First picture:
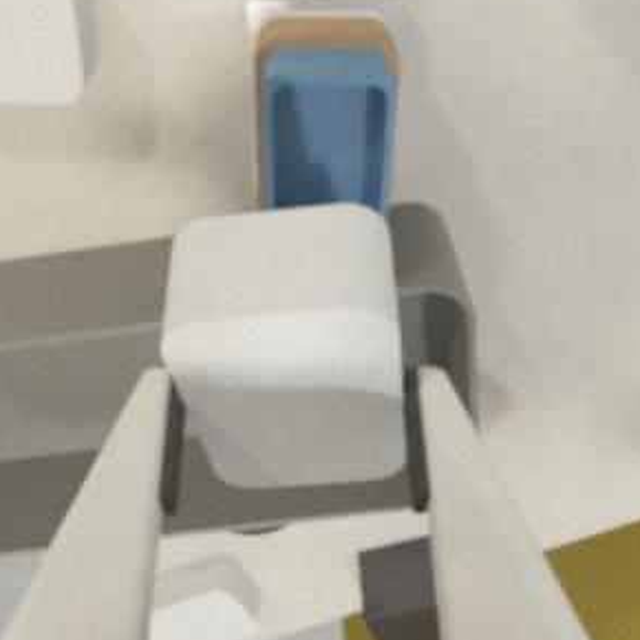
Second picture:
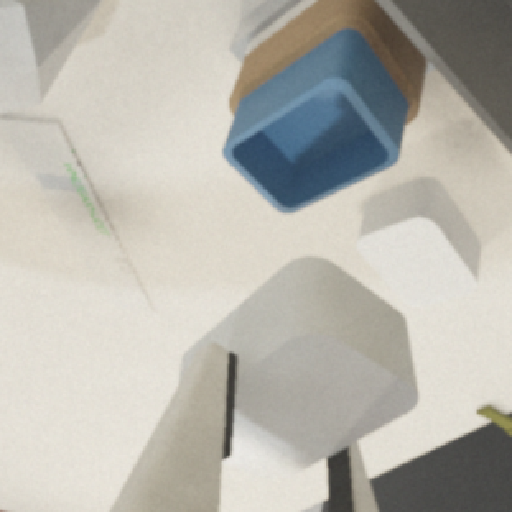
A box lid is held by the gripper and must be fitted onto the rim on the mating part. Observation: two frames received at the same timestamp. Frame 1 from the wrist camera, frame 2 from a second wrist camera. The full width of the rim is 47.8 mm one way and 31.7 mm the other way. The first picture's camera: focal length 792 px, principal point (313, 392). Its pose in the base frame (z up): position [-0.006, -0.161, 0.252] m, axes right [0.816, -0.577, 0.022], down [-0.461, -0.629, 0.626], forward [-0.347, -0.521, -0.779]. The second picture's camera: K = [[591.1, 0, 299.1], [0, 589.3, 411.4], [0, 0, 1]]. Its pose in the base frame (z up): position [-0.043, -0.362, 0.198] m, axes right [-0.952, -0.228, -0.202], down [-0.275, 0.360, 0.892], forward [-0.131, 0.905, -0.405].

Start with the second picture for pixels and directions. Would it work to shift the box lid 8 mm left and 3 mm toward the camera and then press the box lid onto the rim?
No. Swing the box lid's back end 10° left and 13° away from the camera, pivoting on its leading end. Turn it 8° clockwise, as seen from its back end. Then make that move, and guide it straight on.
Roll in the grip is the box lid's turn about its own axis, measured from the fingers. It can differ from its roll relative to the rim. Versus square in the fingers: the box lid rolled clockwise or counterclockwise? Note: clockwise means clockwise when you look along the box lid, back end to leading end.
counterclockwise
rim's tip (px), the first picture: (328, 170)
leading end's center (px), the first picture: (295, 314)
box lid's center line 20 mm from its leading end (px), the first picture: (296, 399)
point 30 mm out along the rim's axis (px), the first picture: (333, 224)
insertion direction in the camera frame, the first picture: [-0.02, -0.63, 0.78]
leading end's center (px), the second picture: (290, 345)
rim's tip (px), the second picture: (307, 155)
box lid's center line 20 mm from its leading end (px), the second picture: (290, 409)
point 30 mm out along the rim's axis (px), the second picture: (286, 233)
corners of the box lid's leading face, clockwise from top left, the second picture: (169, 364), (308, 243), (419, 325), (277, 417)
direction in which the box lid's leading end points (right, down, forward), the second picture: [-0.02, -0.82, 0.57]
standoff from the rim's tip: 62 mm
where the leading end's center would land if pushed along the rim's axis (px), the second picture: (333, 171)
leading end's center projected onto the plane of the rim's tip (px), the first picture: (294, 181)
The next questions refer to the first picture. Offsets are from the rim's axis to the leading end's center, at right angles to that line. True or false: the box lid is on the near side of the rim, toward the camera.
False
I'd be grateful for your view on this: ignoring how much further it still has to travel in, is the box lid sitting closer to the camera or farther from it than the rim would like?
farther
